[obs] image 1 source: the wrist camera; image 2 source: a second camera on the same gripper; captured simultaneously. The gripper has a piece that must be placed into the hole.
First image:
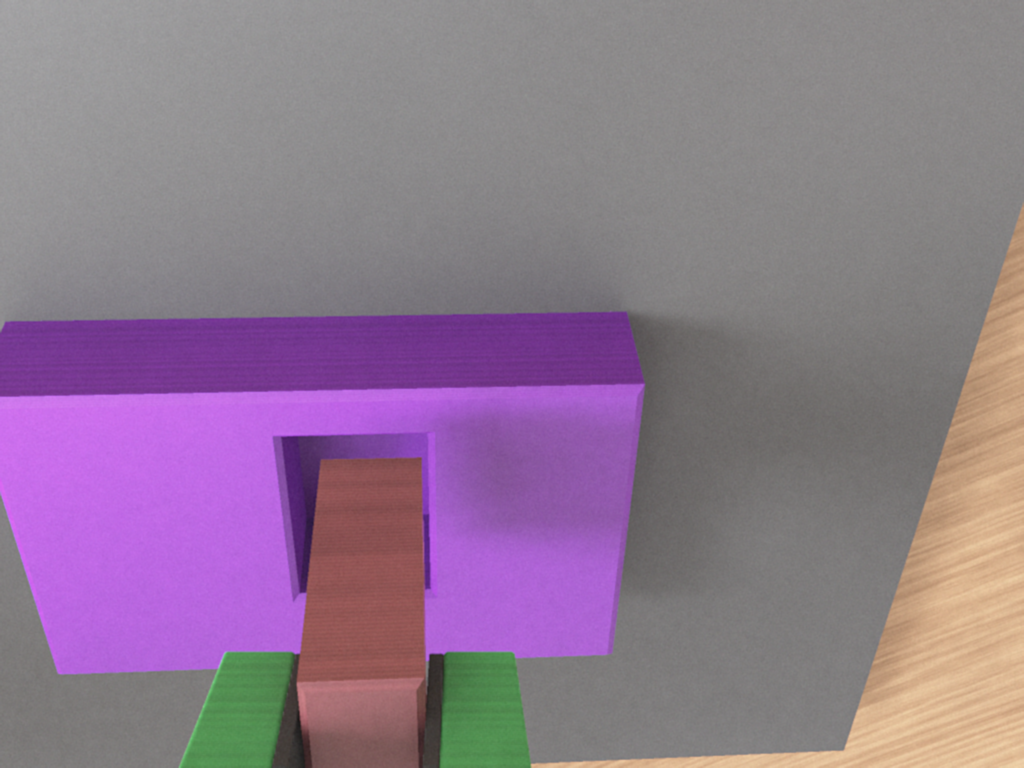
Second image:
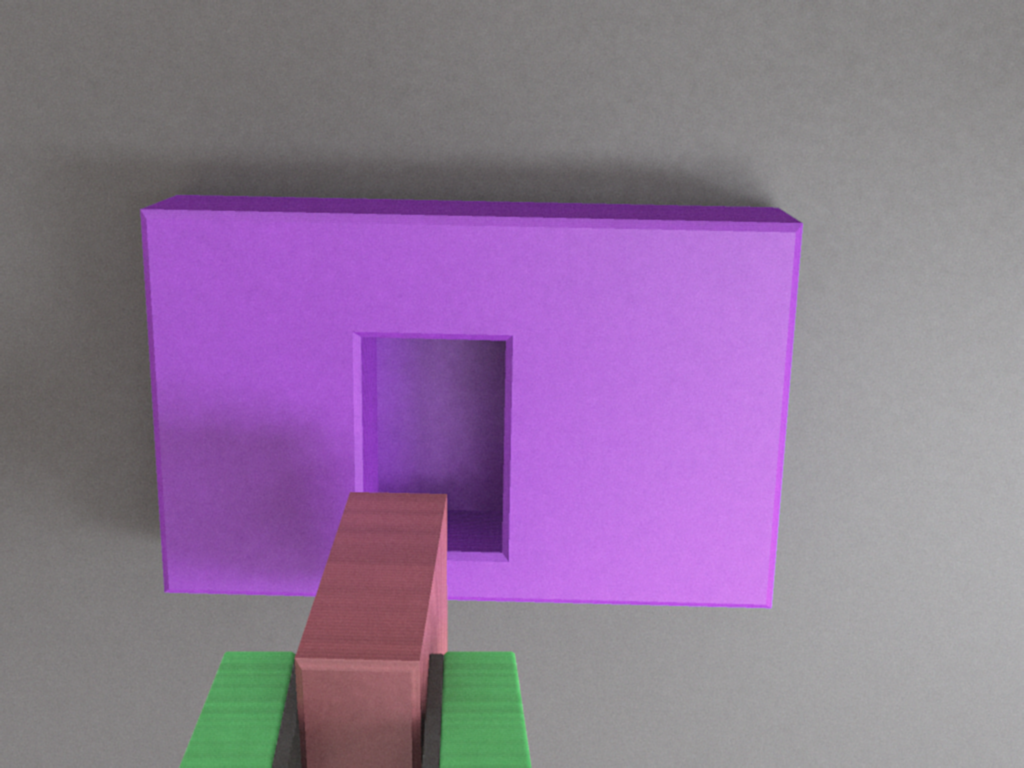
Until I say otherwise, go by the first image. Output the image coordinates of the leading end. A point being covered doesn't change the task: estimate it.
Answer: (375, 529)

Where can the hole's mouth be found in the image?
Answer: (360, 522)

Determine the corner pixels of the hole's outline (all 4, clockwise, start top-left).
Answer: (280, 441), (427, 437), (430, 594), (299, 598)

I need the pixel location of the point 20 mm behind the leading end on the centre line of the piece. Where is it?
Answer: (371, 637)

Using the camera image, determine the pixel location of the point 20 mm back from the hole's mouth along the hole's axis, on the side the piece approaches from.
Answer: (355, 627)

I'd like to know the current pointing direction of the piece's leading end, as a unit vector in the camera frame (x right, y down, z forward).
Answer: [-0.07, -0.53, 0.84]

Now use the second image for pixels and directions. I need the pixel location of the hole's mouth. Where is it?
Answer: (432, 449)

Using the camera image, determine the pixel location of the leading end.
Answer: (400, 571)

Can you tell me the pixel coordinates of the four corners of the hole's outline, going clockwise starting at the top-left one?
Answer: (359, 338), (505, 342), (502, 555), (363, 552)

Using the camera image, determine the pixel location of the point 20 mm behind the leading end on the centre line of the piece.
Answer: (382, 656)

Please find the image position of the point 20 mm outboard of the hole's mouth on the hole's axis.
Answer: (419, 499)

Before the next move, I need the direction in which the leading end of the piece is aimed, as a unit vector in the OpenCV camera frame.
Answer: [0.02, -0.36, 0.93]

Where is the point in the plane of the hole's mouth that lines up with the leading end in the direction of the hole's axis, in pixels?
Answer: (411, 531)

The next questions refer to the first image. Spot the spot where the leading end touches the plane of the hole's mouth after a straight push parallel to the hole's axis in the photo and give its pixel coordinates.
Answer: (377, 457)

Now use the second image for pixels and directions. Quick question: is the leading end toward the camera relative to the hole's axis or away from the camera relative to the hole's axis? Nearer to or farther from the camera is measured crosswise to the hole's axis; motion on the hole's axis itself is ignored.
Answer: away

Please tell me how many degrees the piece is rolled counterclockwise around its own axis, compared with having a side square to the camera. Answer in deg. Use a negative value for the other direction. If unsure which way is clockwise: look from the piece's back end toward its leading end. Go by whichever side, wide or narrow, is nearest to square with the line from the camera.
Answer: 12

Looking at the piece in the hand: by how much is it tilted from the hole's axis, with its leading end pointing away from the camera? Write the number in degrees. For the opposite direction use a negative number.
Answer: -6

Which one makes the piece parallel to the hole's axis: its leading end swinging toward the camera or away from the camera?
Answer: away

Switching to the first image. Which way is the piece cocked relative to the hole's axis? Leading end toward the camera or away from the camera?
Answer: away
